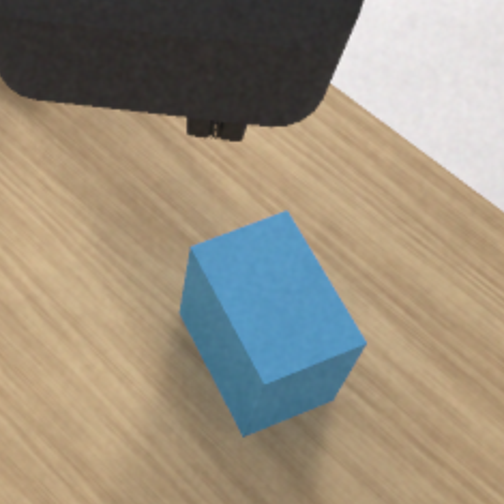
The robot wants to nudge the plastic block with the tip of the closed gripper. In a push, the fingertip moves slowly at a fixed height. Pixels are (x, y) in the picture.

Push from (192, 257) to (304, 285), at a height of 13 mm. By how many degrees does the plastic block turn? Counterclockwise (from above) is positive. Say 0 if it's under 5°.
-33
